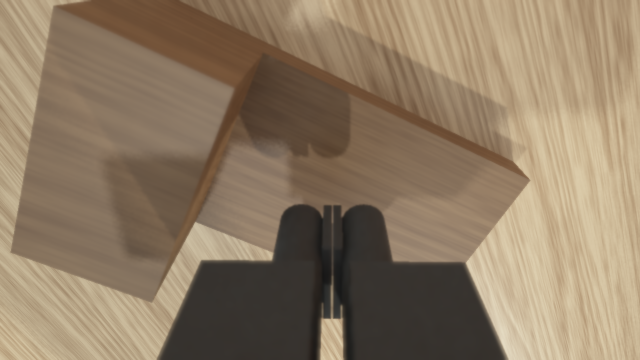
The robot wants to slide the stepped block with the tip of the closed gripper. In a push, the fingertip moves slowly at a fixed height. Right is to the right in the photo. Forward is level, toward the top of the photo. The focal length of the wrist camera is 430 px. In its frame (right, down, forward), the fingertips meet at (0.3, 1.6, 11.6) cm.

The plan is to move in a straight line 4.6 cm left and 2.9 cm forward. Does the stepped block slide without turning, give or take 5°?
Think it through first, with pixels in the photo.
The push goes from (332, 238) to (145, 134).
In the photo, it goes mostly left.
The center of mass is at (247, 161). Projected to the push's height, it's at (236, 185).
The push's line passes through the center of mass.
Pushing left, through the center of mass, slides it with almost no turn.
Answer: Yes.

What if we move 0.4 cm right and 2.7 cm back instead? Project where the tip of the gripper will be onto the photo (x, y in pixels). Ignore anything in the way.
(344, 314)
